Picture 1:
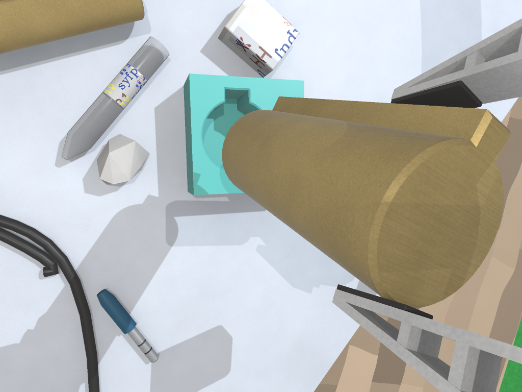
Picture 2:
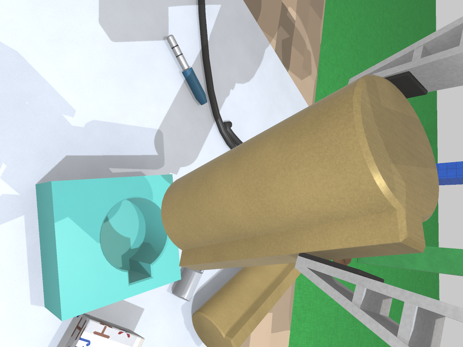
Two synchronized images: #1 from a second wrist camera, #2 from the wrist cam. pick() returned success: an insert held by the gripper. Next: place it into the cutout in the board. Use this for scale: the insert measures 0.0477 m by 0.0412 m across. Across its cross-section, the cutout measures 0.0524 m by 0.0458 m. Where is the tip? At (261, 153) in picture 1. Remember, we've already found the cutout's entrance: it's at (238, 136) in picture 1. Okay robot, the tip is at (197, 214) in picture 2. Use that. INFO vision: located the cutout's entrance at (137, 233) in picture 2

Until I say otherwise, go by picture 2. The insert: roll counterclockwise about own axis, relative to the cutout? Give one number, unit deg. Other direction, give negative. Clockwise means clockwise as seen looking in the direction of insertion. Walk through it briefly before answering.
Across its tip, its midline runs from (189, 258) to (204, 174)
Matched to the cutout, that would run from (206, 258) to (188, 171)
So it's rolled about 25° clockwise
Answer: -25

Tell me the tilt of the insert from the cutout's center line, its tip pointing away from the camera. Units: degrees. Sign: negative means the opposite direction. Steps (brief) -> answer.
Tip at (197, 214)
50 mm back along its center line: (263, 191)
If it were straight, that would be at (275, 216)
The difference has a component of 10.8 px toward the camera
At about 1.6 px/mm, that's 10.8 / 1.6 = 6.8 mm
Its rear end leans asin(6.8 / 50) = 8° that way, so its tip points away from the camera
Answer: 8

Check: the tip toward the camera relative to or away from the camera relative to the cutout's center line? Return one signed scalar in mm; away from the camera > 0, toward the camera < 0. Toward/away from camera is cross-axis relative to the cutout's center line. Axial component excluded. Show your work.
Picture 2: tip at (197, 214), cutout at (137, 233)
Picture 1: tip at (261, 153), cutout at (238, 136)
Let g be the gap along the axis, d the offset away from picture 2's camera, and s the offset downward in picture 2
s ≈ -13.3 mm
In picture 2 it looks 27.3 mm out along the axis: 0.48 g + 0.88 d + 0.06 s = 27.3
In picture 1 it looks 8.1 mm out along the axis: 0.27 g - 0.83 d + 0.5 s = 8.1
Solving: g = 57.1 mm, d = 0.8 mm
Answer: 0.8

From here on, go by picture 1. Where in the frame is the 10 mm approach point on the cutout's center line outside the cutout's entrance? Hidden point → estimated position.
(242, 135)

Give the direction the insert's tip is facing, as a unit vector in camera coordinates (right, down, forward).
[-0.40, -0.28, 0.88]

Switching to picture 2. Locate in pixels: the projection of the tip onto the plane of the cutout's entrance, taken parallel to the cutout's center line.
(141, 212)

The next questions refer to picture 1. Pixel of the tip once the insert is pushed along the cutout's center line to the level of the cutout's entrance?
(233, 156)

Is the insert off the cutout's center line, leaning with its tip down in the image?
No

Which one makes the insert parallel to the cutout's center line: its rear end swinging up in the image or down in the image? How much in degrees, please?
Up, 12°
